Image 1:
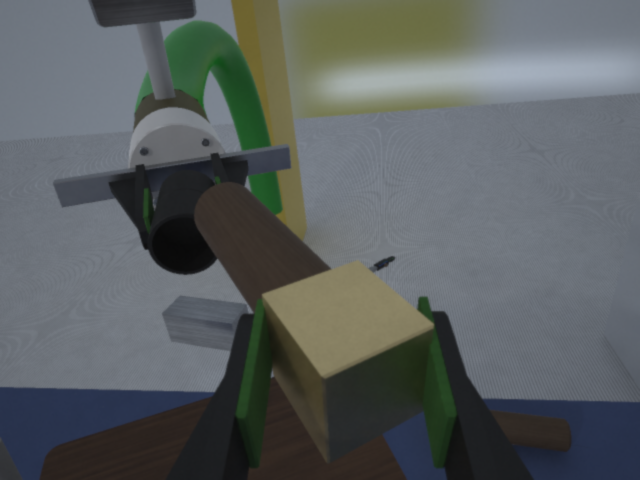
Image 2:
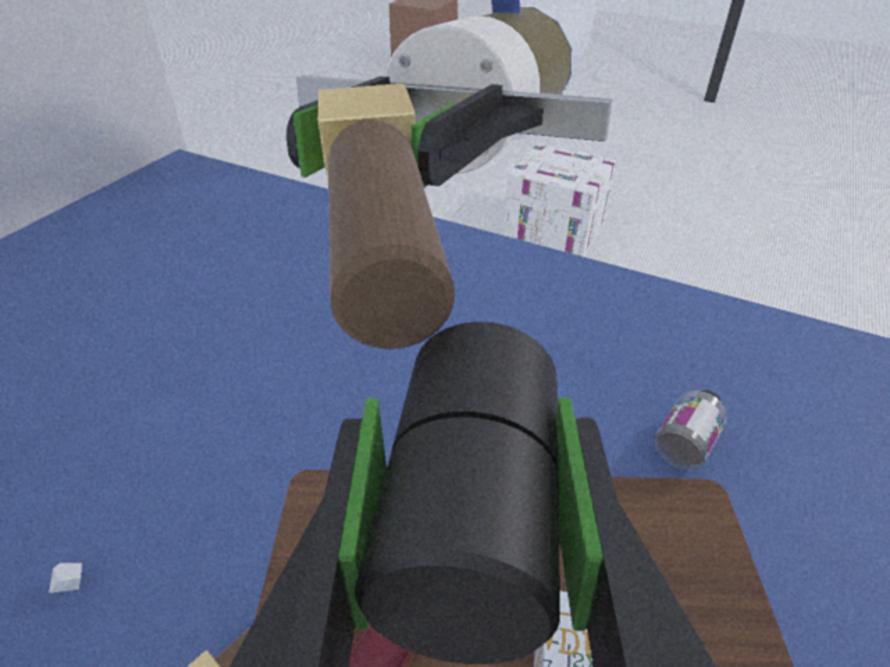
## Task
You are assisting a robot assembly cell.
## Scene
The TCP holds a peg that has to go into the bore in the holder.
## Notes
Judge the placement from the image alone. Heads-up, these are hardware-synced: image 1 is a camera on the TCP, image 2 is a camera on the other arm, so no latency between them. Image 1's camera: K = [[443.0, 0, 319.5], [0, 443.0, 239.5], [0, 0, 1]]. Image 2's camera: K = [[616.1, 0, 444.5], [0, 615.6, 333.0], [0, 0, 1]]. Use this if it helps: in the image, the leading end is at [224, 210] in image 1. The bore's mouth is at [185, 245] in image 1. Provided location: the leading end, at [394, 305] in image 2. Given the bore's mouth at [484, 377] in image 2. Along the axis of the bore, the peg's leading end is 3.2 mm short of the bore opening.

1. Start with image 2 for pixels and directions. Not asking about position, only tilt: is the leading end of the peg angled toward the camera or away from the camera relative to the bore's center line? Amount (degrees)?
4° toward
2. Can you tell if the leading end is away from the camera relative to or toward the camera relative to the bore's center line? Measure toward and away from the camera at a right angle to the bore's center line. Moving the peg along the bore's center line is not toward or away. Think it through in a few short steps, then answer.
Image 2: leading end at [394, 305], bore at [484, 377]
Image 1: leading end at [224, 210], bore at [185, 245]
Let g be the gap along the axis, d the offset away from image 2's camera, and s the offset to the right in image 2
s ≈ -21.1 mm
In image 2 it looks 12.0 mm out along the axis: 0.67 g - 0.74 d - 0.09 s = 12.0
In image 1 it looks -15.2 mm out along the axis: 0.5 g + 0.77 d + 0.4 s = -15.2
Solving: g = 3.1 mm, d = -10.8 mm
=> toward
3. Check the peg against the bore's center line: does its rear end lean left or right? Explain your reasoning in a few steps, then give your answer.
Leading end at [394, 305]
50 mm back along its center line: [377, 199]
If it were straight, that would be at [431, 196]
The difference has a component of 52.6 px left
At about 3.79 px/mm, that's 52.6 / 3.79 = 13.9 mm
Its rear end leans asin(13.9 / 50) = 16° that way, so its leading end points right
=> left
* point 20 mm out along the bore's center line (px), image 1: [182, 271]
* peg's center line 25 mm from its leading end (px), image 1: [246, 237]
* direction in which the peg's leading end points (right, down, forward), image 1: [-0.48, -0.43, 0.77]
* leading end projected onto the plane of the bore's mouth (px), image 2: [391, 314]
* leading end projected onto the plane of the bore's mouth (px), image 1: [224, 207]
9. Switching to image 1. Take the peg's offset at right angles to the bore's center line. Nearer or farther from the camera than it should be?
nearer
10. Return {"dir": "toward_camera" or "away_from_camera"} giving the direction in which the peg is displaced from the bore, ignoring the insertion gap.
{"dir": "toward_camera"}
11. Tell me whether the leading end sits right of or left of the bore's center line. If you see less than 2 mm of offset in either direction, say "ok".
right
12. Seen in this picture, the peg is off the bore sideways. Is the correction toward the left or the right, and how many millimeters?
Toward the left, 15.3 mm
